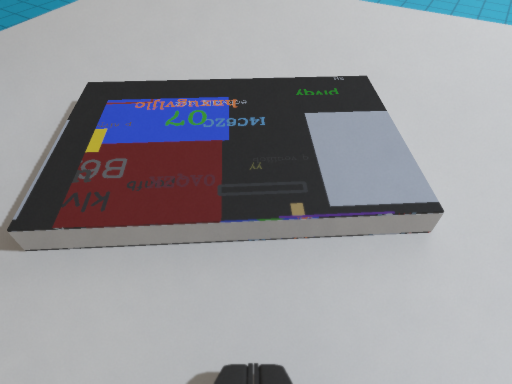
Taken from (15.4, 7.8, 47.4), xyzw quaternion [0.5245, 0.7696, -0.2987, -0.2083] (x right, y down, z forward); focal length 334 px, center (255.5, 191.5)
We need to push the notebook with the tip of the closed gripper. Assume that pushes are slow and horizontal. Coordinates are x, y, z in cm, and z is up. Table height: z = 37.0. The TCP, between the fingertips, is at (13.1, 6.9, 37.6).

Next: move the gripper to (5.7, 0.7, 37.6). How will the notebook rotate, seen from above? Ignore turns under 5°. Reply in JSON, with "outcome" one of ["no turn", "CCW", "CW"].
{"outcome": "CW"}

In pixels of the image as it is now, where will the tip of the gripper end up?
(187, 149)

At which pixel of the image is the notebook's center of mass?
(231, 145)

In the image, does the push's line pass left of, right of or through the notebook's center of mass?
Left of it

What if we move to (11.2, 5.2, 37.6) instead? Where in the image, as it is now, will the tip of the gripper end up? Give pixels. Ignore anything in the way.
(224, 287)

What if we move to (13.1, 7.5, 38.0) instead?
(275, 375)
